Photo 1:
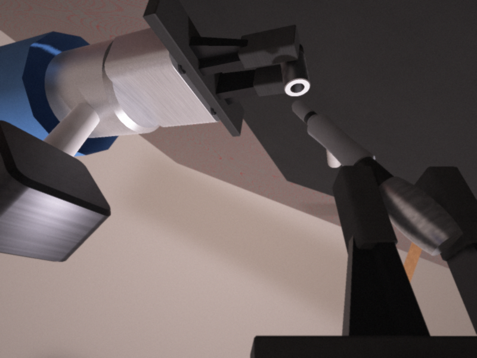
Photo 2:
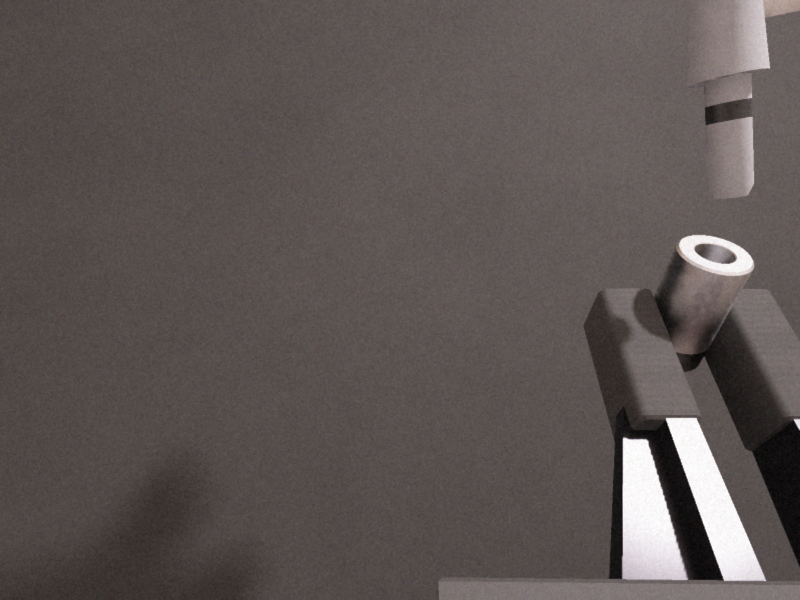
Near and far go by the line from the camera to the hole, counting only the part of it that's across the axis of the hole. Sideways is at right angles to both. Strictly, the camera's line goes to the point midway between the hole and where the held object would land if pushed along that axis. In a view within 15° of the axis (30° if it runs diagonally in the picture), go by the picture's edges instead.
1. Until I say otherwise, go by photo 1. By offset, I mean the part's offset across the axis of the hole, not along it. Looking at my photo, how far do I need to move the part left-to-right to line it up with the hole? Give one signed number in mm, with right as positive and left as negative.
+1.7 mm

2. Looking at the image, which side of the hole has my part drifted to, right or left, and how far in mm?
Left, 1.7 mm

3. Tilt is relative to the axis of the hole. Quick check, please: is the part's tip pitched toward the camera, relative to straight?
No

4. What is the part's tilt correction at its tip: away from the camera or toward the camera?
The tip needs 15° toward the camera.

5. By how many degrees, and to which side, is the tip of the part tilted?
25° to the left

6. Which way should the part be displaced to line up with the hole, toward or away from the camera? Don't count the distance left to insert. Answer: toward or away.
away

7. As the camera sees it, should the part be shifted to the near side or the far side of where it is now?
the far side

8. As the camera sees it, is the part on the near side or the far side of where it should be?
the near side
